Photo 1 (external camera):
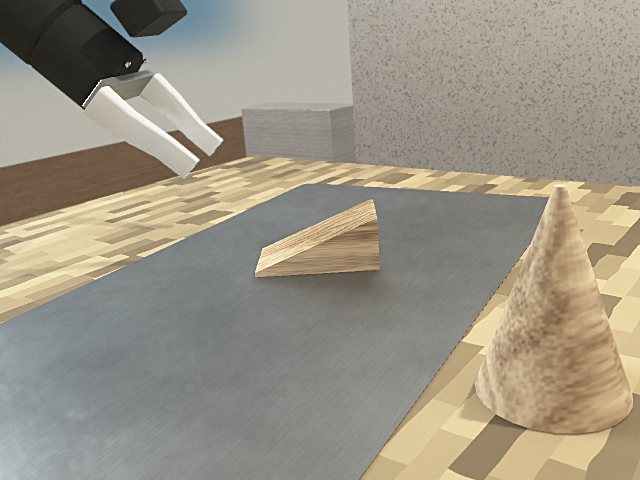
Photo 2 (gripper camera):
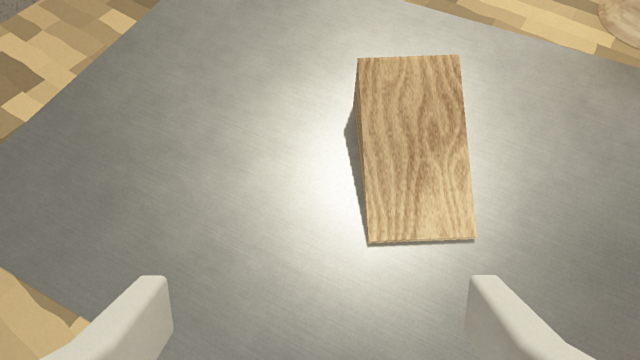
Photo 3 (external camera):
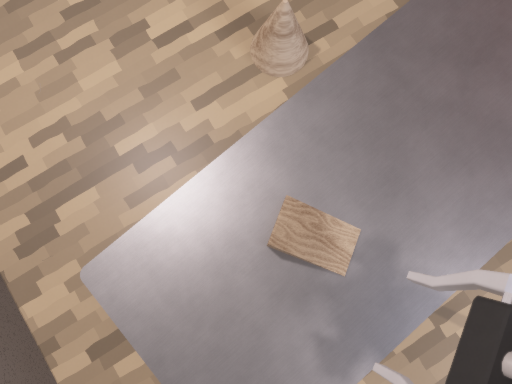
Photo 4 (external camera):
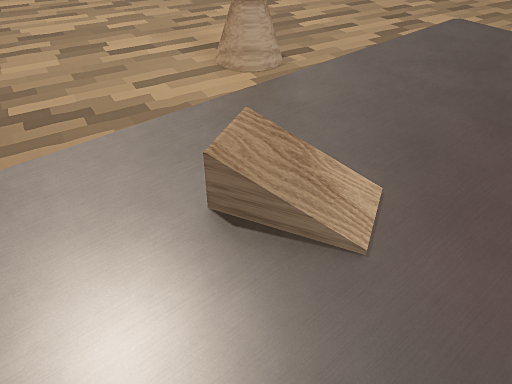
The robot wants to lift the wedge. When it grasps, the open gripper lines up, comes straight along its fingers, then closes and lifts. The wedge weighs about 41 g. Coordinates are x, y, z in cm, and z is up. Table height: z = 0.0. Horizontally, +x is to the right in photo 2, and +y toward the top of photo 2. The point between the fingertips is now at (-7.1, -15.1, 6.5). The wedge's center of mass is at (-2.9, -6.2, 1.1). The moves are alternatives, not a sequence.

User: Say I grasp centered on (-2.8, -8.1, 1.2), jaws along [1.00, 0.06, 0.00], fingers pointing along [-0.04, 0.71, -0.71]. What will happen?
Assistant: It's held firmly, and lifts cleanly.

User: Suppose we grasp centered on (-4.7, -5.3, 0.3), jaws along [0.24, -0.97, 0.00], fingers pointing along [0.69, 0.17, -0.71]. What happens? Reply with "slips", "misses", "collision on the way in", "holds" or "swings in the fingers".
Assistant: collision on the way in

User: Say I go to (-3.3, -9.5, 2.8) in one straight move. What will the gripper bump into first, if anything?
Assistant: Nothing

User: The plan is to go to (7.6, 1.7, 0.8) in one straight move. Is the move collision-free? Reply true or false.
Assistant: false

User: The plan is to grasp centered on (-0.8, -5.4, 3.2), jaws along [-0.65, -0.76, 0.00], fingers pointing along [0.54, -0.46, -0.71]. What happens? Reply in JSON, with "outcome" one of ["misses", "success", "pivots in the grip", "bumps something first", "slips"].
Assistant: {"outcome": "slips"}

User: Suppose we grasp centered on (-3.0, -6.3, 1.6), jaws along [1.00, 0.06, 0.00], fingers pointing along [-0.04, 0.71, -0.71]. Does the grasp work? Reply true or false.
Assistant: true

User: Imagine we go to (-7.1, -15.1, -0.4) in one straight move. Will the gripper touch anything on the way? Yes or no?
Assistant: Yes

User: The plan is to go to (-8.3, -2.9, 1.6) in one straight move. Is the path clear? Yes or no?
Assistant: No

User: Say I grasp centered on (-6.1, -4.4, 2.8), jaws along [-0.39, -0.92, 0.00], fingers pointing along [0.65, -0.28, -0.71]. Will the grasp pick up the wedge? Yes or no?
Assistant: No

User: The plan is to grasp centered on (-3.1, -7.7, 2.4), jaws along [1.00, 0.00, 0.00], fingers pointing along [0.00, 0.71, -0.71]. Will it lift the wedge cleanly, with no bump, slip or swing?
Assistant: No.

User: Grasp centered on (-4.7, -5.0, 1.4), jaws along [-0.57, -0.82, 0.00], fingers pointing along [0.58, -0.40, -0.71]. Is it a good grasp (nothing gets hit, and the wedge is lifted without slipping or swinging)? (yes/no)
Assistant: no

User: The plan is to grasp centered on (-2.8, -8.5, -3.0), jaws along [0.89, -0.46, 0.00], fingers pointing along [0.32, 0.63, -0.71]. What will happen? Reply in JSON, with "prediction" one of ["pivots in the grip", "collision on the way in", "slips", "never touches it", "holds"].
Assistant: {"prediction": "collision on the way in"}
